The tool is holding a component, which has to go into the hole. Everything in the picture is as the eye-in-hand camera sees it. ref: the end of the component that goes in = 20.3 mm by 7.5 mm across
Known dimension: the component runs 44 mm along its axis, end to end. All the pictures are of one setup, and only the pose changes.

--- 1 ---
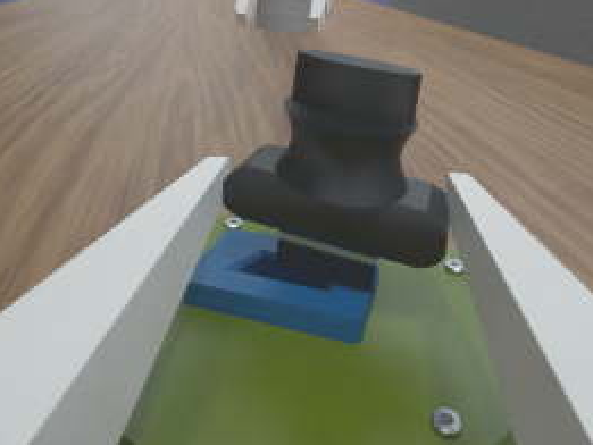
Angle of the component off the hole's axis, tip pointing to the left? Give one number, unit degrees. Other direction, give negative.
4
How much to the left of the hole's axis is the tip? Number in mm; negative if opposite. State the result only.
-8.4
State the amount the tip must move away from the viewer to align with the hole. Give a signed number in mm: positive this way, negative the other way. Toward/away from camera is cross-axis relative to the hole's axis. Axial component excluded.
1.7
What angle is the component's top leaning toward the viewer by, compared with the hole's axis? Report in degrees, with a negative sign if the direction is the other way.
3
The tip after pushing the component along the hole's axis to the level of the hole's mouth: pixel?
(326, 274)

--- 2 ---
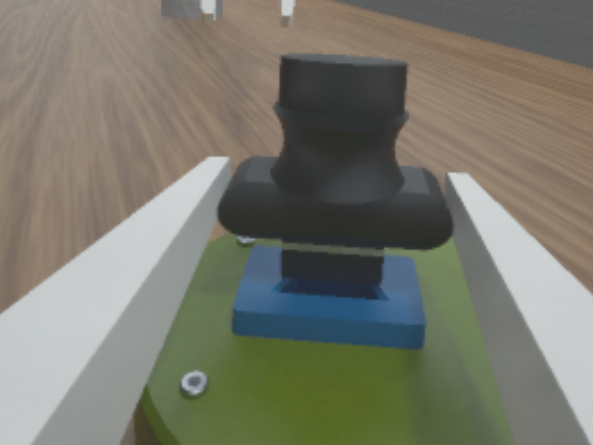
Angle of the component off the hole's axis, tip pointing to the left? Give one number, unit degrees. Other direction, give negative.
0
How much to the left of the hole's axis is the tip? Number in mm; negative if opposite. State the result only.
0.0
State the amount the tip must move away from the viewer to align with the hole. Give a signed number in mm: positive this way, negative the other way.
0.0
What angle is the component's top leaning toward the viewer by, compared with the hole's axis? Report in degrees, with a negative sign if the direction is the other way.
0
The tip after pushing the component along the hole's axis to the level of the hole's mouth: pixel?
(330, 281)

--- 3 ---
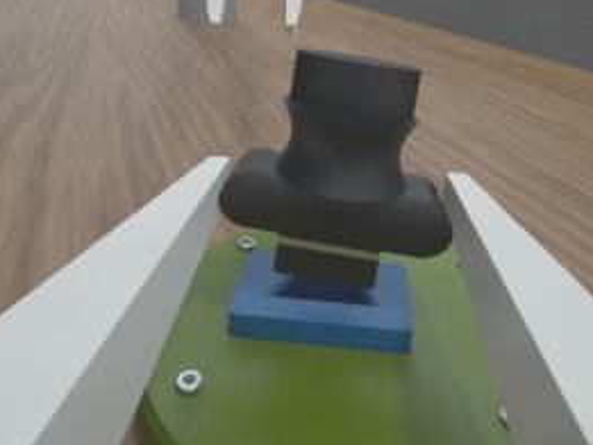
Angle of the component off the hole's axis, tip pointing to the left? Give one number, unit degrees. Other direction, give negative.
6
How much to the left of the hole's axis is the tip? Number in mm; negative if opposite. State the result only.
0.1
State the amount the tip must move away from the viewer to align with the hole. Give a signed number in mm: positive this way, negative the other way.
4.9
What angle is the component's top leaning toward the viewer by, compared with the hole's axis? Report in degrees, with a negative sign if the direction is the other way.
-2
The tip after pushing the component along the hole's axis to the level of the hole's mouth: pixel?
(322, 301)
